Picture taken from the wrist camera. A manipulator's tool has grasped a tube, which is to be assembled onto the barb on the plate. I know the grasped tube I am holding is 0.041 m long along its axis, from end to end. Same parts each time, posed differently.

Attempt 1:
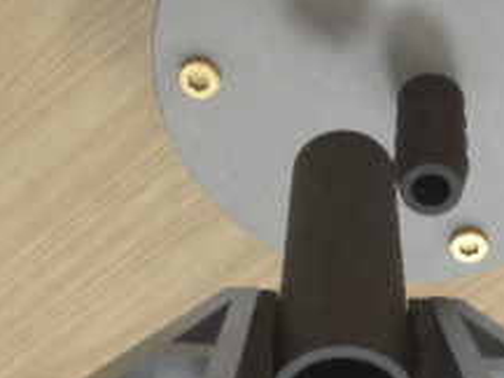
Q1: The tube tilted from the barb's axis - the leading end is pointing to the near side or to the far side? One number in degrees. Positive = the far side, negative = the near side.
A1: 3
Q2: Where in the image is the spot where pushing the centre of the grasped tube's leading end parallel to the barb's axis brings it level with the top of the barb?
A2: (344, 168)
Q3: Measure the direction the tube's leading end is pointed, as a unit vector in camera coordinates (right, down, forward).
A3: [-0.01, -0.54, 0.84]
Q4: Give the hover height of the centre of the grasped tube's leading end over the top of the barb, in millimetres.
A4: 1

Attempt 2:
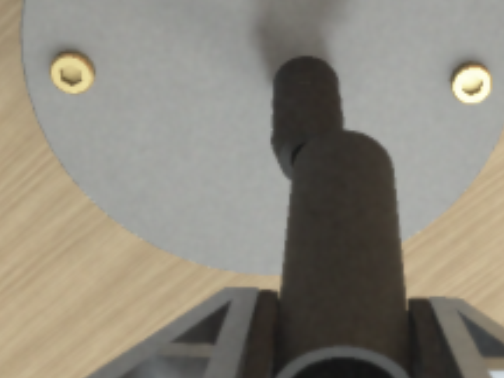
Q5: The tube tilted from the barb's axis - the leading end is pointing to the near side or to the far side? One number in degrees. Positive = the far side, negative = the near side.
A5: 0
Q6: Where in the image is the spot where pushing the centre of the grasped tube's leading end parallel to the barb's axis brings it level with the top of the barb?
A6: (341, 155)
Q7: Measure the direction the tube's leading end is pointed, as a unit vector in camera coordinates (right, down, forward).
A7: [-0.01, -0.54, 0.84]
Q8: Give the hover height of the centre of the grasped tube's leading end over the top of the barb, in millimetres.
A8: 5

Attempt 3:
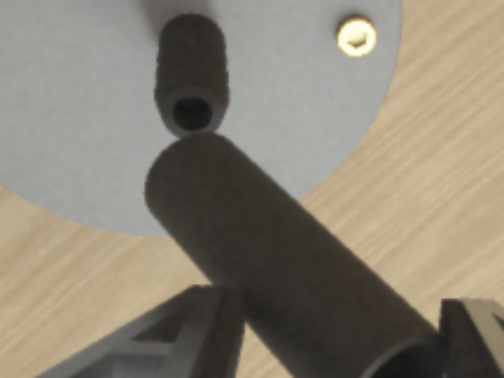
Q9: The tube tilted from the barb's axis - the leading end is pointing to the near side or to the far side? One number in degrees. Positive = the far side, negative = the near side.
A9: -1
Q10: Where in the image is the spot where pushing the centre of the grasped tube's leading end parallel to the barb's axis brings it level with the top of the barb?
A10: (192, 124)
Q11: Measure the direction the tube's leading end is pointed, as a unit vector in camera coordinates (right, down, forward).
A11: [-0.58, -0.50, 0.64]
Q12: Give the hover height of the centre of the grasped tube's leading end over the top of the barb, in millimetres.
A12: 14

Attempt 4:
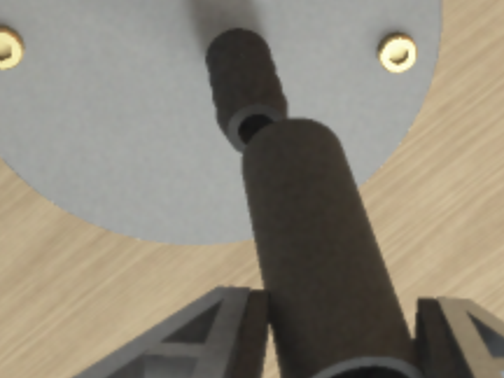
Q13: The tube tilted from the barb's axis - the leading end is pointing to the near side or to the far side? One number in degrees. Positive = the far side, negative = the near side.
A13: -2
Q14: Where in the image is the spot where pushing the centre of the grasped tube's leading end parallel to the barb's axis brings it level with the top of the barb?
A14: (279, 118)
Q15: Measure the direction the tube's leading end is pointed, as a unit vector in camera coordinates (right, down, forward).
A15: [-0.20, -0.59, 0.78]
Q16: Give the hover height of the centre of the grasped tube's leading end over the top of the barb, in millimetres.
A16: 12

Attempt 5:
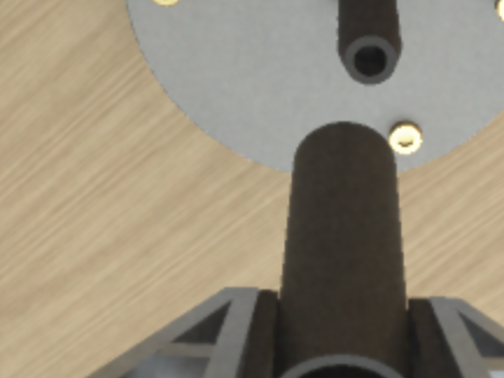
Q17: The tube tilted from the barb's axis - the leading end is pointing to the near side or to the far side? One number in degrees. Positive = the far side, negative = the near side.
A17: -2
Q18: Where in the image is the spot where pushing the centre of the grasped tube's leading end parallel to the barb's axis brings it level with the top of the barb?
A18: (345, 69)
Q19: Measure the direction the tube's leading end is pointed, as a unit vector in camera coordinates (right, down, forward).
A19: [0.00, -0.58, 0.82]
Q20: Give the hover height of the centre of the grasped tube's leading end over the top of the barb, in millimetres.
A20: 29

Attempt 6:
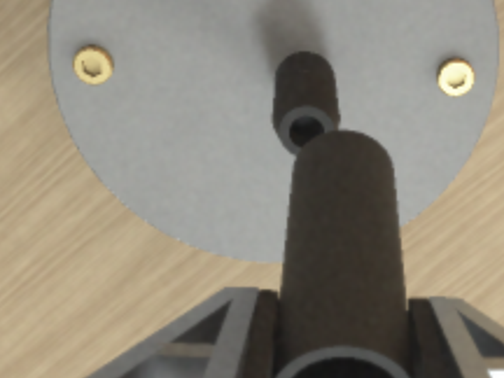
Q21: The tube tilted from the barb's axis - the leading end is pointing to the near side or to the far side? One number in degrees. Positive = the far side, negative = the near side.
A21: -5
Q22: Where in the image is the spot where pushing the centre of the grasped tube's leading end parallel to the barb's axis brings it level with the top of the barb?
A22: (337, 122)
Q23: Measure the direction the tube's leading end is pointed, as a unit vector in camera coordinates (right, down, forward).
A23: [-0.01, -0.54, 0.84]
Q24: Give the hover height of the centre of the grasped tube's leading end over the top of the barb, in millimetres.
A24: 18

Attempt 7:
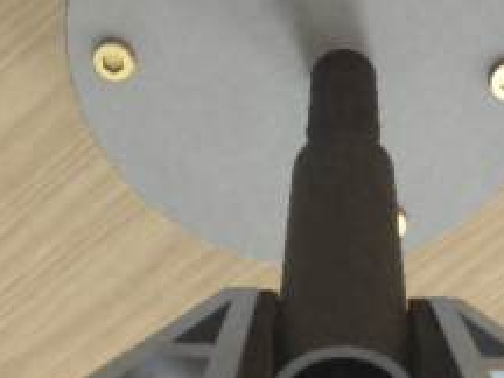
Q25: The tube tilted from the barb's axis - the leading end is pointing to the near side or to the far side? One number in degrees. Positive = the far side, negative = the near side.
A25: 0
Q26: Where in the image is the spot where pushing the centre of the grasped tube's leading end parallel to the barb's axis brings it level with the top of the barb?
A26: (343, 152)
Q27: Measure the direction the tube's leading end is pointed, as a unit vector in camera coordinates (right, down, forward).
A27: [-0.01, -0.54, 0.84]
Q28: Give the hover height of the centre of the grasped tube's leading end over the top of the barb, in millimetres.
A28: 6
